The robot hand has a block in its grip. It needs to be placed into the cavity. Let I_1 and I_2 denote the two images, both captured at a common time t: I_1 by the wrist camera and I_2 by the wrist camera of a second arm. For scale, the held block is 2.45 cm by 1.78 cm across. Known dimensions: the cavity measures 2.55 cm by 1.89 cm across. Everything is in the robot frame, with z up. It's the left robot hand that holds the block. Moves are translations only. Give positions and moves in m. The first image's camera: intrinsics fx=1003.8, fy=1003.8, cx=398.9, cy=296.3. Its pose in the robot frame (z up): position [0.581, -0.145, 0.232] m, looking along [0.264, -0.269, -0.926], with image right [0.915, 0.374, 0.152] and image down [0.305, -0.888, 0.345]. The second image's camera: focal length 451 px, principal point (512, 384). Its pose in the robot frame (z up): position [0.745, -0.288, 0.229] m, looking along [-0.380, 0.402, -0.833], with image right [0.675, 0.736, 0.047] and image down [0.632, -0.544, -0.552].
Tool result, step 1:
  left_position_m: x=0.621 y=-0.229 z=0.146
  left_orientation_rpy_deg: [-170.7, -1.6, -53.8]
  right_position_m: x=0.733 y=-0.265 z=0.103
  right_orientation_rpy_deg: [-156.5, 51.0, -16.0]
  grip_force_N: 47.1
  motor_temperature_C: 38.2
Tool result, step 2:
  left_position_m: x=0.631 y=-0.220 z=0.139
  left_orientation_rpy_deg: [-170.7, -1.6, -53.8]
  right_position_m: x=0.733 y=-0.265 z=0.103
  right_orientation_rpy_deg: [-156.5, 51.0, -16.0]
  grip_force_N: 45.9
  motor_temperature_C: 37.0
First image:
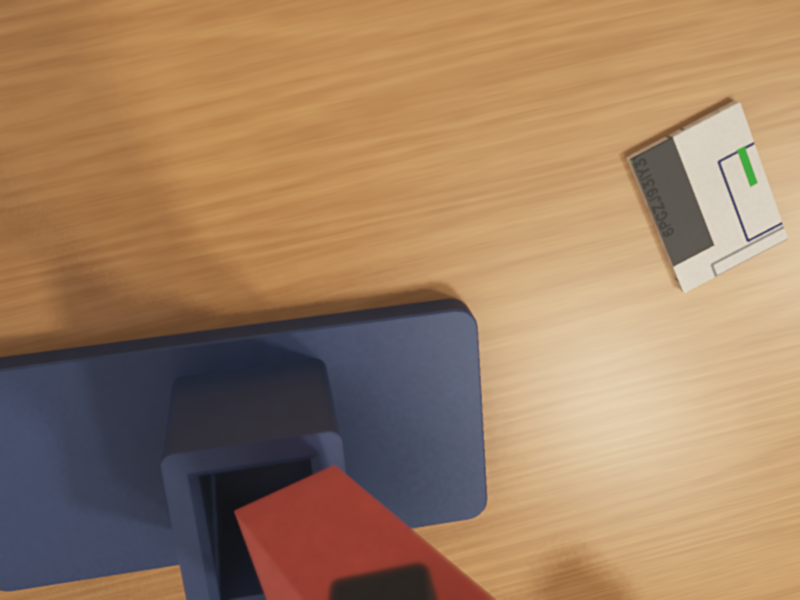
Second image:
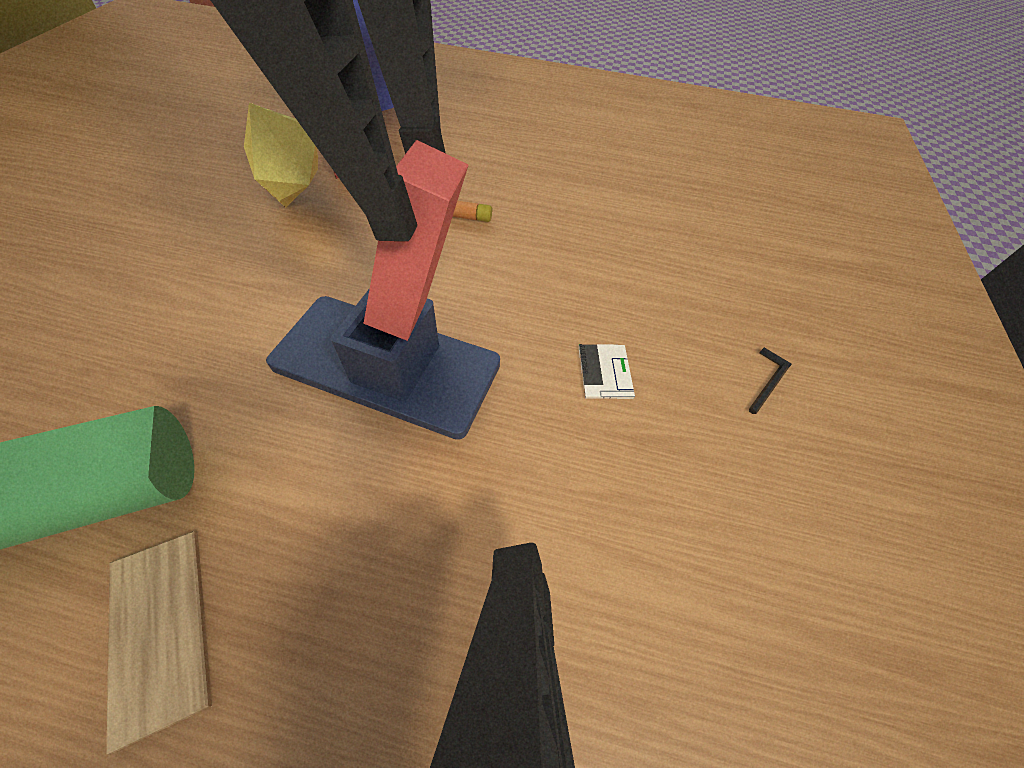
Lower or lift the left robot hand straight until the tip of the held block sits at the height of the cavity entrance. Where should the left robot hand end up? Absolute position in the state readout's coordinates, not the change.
x=0.631 y=-0.220 z=0.132
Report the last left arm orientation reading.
[-170.7, -1.6, -53.8]
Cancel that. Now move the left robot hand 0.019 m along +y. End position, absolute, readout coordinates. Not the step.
x=0.631 y=-0.201 z=0.139
